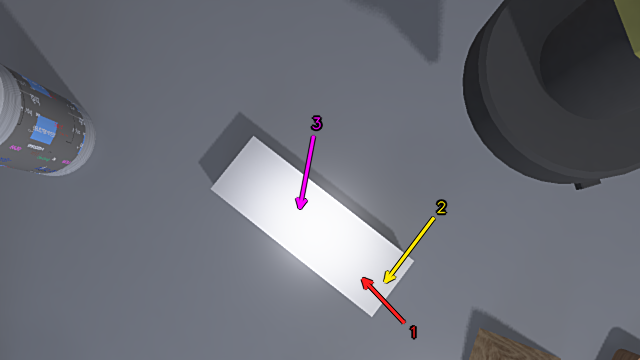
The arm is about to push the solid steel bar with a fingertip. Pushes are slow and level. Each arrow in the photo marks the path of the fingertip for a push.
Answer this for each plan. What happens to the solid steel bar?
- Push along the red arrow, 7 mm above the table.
It slides along with almost no turn.
